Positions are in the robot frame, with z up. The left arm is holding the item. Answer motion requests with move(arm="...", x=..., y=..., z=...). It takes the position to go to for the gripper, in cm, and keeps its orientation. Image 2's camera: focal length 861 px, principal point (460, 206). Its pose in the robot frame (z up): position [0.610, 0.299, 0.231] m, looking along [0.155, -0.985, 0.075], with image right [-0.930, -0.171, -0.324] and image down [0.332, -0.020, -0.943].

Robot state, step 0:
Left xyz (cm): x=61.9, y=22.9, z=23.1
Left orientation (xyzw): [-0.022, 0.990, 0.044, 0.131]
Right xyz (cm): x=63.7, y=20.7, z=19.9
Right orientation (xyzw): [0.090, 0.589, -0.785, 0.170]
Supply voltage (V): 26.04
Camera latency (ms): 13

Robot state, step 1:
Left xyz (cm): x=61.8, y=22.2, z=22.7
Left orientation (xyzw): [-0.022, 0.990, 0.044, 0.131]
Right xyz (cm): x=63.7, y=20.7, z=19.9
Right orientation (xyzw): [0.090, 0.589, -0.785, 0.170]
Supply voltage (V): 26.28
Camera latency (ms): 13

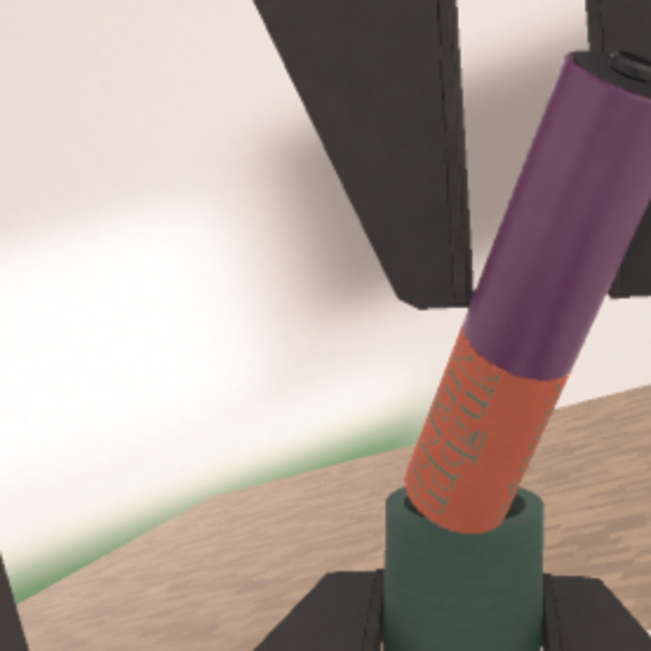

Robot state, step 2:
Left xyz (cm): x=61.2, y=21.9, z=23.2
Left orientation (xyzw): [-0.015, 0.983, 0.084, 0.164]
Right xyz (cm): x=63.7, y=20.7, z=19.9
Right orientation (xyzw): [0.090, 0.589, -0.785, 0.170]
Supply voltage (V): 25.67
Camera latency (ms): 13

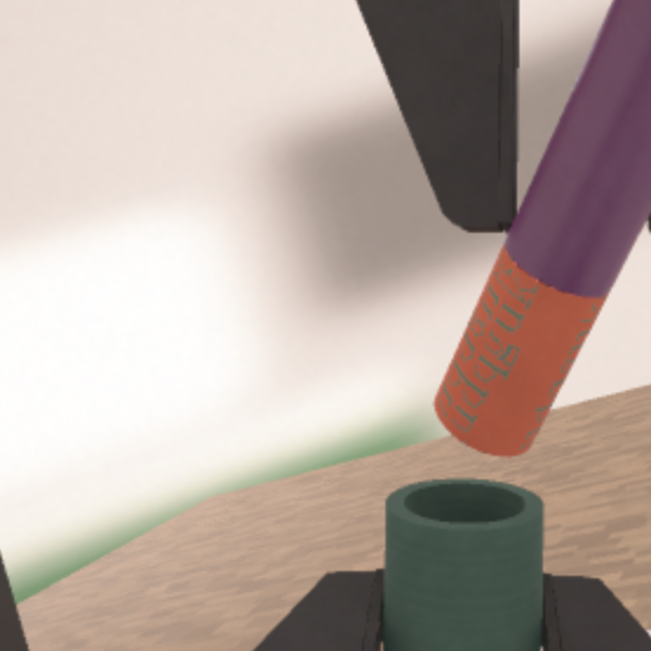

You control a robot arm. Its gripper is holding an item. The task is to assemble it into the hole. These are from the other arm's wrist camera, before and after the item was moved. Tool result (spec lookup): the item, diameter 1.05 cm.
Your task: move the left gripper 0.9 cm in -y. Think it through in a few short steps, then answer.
Now at x=61.2, y=21.9, z=23.2
Move by x=0.0, y=-0.9, z=0.0
x: 61.2 + 0.0 = 61.2
y: 21.9 - 0.9 = 21.0
z: 23.2 + 0.0 = 23.2
=> move(arm="left", x=61.2, y=21.0, z=23.2)
